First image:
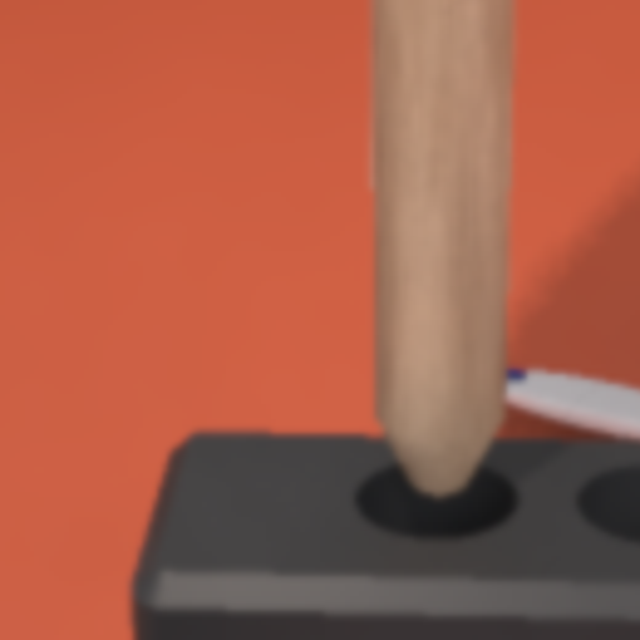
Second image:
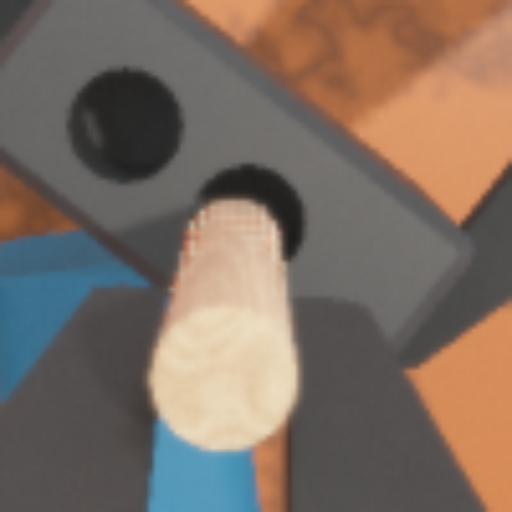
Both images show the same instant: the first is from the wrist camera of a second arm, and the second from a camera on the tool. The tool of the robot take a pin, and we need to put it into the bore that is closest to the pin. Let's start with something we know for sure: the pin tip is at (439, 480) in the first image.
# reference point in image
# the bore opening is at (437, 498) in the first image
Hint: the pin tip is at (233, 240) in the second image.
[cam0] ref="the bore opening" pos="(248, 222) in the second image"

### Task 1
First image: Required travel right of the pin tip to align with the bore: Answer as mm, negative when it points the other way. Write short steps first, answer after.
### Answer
Tip at (439, 480), bore at (437, 498)
Gap along the axis ≈ 0.2 mm
Pushed straight in, it lands at (439, 482)
Its miss has a component of 1.9 px right
Scale that way ≈ 17.05 px/mm
Offset = 1.9 / 17.05 = 0.1 mm
=> -0.1

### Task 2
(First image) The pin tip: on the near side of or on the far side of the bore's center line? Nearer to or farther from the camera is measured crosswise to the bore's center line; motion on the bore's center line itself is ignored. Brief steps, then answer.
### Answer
Tip at (439, 480), bore at (437, 498)
Gap along the axis ≈ 0.2 mm
Pushed straight in, it lands at (439, 482)
Its miss has a component of 15.5 px to the far side
Scale that way ≈ 8.28 px/mm
Offset = 15.5 / 8.28 = 1.9 mm
=> Far side
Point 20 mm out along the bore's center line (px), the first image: (439, 177)
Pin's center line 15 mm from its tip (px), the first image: (441, 246)
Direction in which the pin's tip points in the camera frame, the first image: [-0.03, 0.88, 0.47]
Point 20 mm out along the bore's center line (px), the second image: (247, 246)
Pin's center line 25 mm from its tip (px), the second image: (231, 273)
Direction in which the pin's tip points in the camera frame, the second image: [0.00, 0.00, 1.00]
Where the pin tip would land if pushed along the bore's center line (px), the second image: (233, 239)
